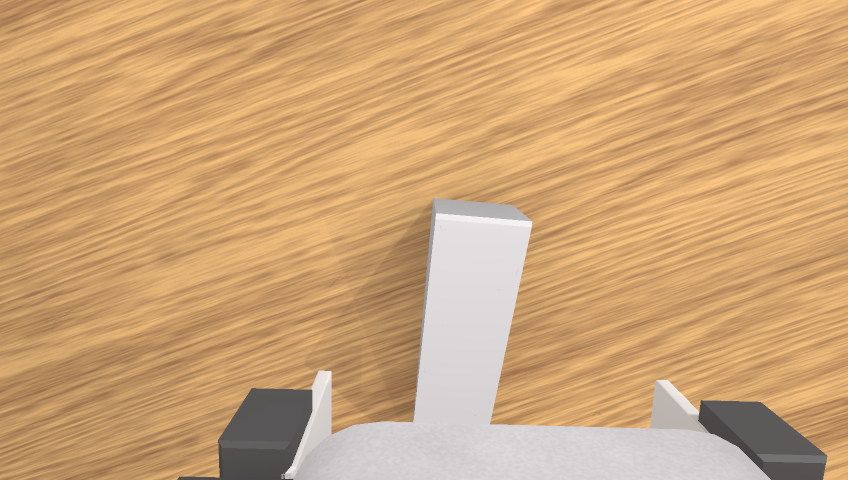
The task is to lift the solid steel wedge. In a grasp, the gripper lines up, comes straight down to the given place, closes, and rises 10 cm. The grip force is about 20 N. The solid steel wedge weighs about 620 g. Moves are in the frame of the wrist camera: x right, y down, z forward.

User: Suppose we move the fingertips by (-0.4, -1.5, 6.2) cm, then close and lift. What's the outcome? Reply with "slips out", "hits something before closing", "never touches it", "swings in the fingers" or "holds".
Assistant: holds
